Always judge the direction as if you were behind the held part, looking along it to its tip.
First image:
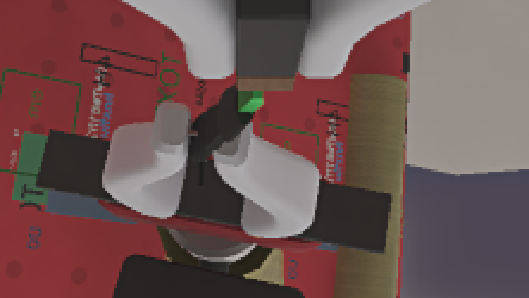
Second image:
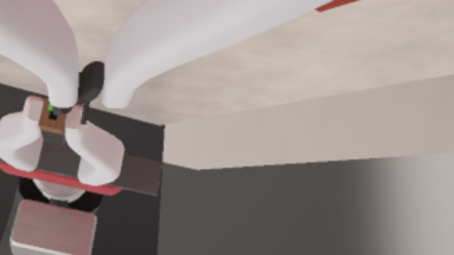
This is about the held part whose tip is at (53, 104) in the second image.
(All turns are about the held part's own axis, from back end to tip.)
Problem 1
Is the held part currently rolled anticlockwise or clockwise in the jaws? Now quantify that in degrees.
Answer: 9° clockwise
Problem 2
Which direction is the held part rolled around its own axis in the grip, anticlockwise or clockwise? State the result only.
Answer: Clockwise
